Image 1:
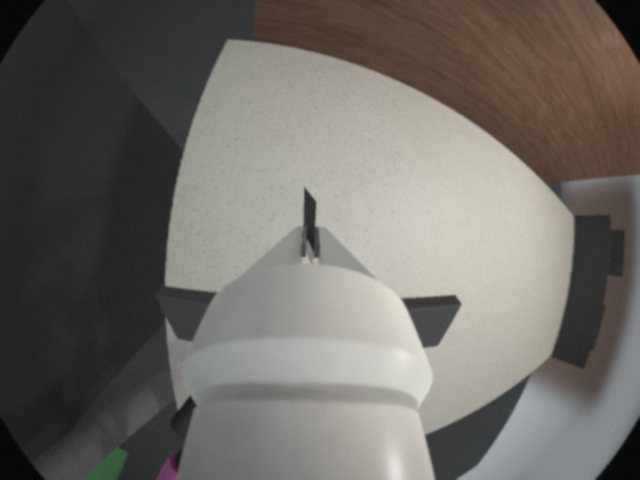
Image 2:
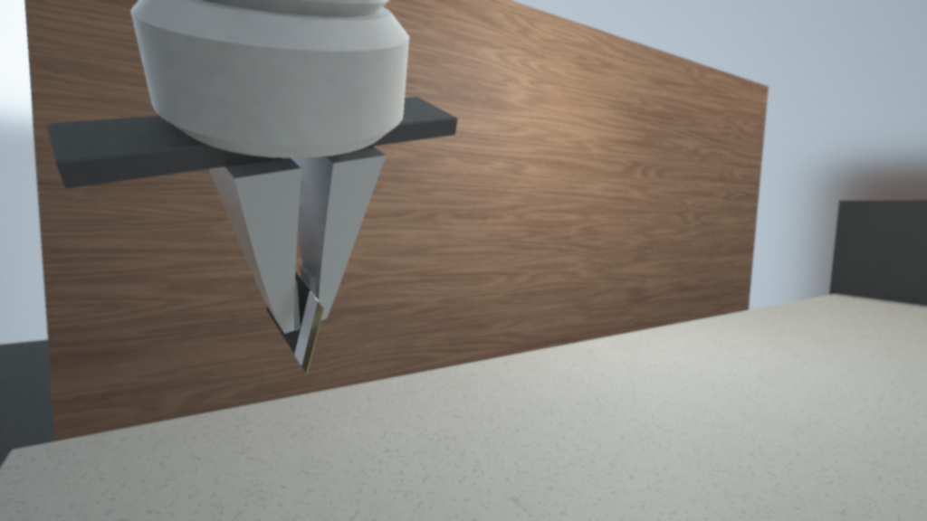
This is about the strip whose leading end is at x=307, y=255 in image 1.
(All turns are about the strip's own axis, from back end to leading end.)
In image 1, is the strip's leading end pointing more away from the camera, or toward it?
Away
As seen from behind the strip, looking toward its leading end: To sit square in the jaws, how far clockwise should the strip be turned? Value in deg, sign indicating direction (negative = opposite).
14
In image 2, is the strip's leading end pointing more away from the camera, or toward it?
Toward
